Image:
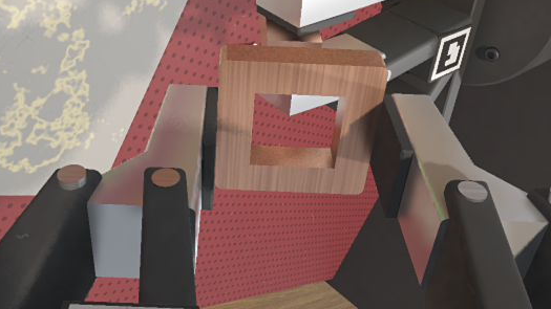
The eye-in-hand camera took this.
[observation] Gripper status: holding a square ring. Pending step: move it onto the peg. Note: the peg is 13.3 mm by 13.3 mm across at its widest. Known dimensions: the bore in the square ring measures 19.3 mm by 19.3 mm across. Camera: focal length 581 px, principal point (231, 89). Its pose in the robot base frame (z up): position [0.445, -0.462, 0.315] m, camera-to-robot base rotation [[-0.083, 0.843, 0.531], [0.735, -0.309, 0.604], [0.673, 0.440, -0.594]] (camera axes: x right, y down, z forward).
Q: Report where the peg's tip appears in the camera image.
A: (292, 65)
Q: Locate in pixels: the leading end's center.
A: (293, 113)
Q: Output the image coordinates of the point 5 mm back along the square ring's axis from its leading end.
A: (295, 126)
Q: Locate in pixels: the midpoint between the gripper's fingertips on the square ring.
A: (295, 122)
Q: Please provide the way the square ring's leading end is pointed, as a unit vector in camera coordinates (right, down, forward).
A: [0.02, -0.53, 0.85]
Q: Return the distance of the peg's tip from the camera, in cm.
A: 14.6 cm
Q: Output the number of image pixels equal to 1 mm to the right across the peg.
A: 4.0
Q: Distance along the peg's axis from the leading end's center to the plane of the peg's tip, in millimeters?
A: 16.5 mm
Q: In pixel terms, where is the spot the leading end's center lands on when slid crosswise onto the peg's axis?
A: (297, 101)
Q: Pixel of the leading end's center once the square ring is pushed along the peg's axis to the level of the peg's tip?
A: (288, 76)
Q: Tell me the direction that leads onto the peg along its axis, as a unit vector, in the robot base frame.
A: [0.00, 0.69, -0.73]
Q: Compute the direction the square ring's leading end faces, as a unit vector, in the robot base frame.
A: [0.00, 0.69, -0.73]
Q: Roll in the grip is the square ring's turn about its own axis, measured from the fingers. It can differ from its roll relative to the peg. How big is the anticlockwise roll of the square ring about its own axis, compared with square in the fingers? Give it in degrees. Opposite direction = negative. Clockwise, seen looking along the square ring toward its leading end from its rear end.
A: 0.0
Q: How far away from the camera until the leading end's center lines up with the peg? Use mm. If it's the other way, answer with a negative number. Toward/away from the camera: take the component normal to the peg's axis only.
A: -3.0
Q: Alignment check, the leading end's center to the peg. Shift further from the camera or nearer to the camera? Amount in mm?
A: 3.0 mm nearer
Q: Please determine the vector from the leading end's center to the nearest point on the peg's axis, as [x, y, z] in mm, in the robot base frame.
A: [-3.2, 0.3, 0.3]
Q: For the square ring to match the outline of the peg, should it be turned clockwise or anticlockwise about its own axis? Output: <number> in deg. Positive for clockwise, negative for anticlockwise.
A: 0.0
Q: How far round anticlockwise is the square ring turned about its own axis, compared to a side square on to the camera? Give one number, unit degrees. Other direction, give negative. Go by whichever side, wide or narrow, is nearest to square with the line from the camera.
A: -11.8
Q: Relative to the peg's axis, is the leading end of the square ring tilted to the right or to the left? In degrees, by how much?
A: 0.0°
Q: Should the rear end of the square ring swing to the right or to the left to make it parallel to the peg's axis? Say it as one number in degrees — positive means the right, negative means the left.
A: 0.0
